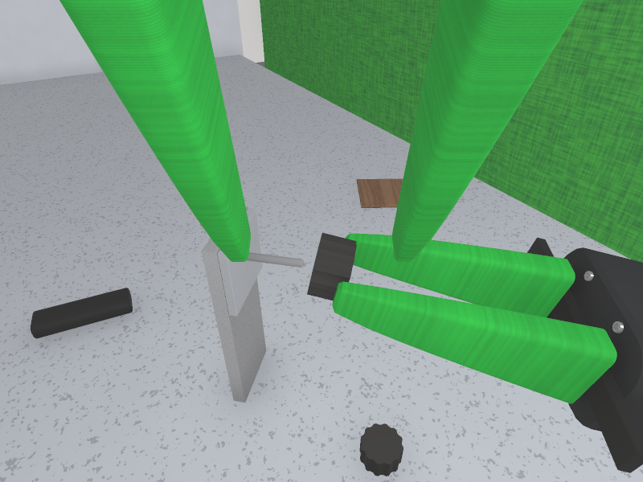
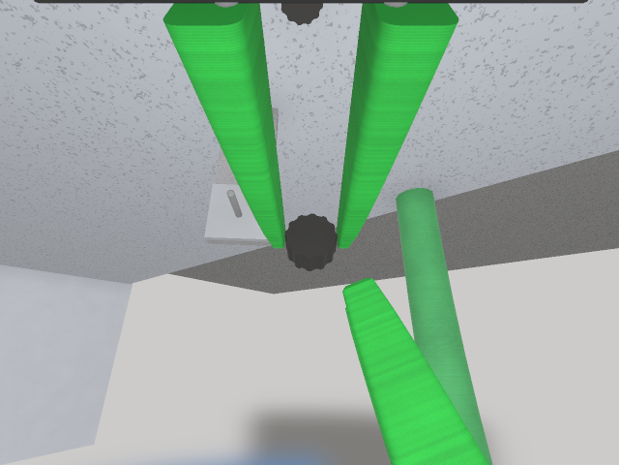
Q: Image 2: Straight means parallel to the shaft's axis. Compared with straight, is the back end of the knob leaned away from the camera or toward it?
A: Away from the camera

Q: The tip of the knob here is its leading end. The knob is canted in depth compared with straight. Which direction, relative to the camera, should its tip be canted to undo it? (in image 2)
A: Away from the camera

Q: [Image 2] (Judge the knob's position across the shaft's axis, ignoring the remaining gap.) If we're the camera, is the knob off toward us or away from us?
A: toward us

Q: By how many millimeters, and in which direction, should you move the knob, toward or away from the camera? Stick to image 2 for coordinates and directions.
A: 63 mm away from the camera

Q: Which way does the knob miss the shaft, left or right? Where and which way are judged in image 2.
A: right

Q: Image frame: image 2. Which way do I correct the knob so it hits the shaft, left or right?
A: left
